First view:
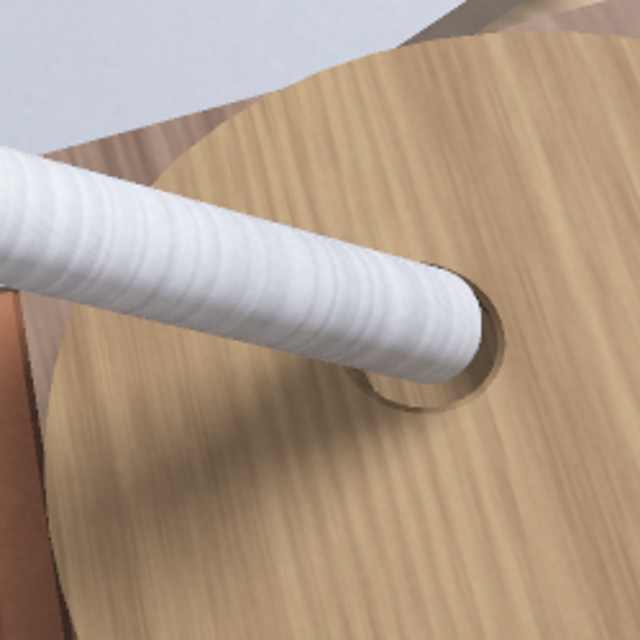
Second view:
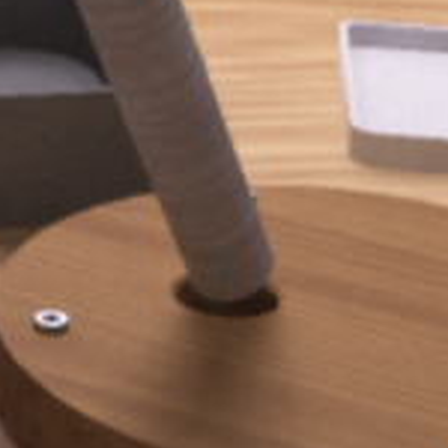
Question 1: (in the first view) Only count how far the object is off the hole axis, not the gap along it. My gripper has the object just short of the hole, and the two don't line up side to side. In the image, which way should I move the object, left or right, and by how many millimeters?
Left, 1.7 mm
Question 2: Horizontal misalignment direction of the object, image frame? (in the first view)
right
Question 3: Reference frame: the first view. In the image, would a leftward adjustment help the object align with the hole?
Yes
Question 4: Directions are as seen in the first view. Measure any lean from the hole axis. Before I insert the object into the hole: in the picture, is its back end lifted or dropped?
Lifted
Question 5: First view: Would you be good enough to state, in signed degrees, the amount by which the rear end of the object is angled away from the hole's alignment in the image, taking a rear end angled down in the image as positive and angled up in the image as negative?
-5°
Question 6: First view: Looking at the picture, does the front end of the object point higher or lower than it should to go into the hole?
lower
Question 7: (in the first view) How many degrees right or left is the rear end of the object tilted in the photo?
30° left.
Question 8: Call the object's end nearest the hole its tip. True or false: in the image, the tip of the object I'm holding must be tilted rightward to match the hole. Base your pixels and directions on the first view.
False
